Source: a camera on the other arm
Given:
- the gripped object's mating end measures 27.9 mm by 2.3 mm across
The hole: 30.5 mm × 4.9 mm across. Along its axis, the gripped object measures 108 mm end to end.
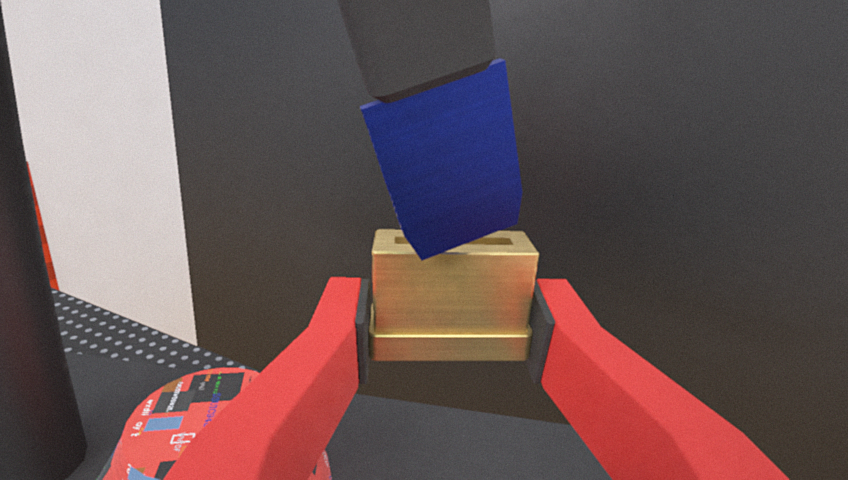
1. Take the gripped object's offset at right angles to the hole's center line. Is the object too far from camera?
No

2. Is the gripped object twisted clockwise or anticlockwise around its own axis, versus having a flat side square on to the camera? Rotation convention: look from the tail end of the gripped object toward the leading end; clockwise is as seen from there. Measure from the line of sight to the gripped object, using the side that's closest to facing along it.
anticlockwise

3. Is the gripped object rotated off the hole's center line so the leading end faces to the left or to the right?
right

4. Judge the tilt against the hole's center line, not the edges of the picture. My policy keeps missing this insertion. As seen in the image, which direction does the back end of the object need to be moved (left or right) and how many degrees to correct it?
Right, 14 degrees

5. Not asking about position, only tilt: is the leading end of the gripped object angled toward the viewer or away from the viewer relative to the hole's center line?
away

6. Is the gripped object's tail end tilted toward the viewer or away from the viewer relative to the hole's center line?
toward

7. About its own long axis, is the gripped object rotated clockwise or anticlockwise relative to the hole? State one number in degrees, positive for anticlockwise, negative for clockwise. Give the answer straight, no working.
13
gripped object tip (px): [469, 240]
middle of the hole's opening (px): [453, 240]
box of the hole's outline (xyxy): [394, 236, 514, 245]
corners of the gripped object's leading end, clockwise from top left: [420, 258], [515, 221], [517, 223], [421, 261]
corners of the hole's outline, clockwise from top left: [394, 236], [509, 237], [514, 245], [394, 243]
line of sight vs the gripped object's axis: 54 degrees
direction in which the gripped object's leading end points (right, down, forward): [0.24, 0.79, 0.56]
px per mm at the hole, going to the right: 3.9
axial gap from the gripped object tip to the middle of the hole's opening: 0.5 cm
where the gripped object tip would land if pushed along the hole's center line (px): [467, 258]
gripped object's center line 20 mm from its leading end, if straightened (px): [475, 154]
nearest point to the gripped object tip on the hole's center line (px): [454, 224]
